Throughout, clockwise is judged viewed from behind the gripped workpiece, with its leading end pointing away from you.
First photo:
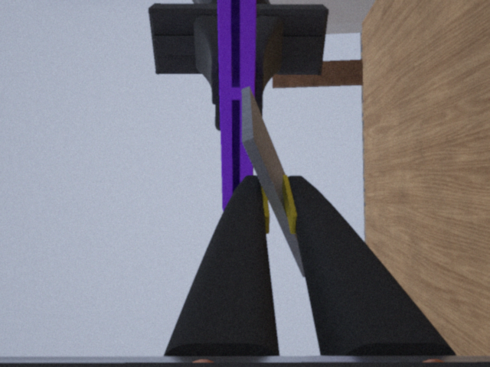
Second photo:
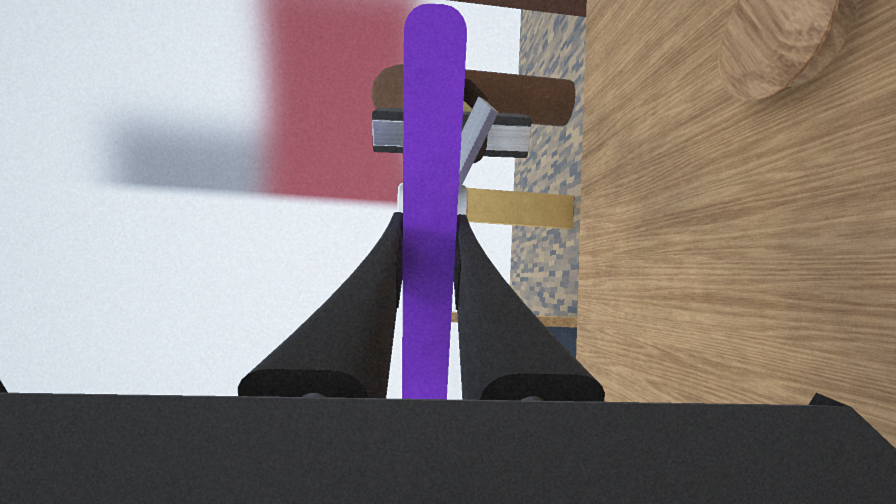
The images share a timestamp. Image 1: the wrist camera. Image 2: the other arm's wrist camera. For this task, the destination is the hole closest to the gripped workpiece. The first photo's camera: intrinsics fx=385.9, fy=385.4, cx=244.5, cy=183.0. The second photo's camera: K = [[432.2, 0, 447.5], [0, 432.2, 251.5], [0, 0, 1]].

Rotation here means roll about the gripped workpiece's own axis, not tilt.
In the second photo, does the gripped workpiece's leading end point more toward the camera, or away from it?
toward
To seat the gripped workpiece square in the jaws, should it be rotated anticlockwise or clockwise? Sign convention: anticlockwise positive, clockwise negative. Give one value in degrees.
-23
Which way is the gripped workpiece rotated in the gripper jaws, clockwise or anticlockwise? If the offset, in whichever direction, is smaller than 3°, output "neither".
anticlockwise
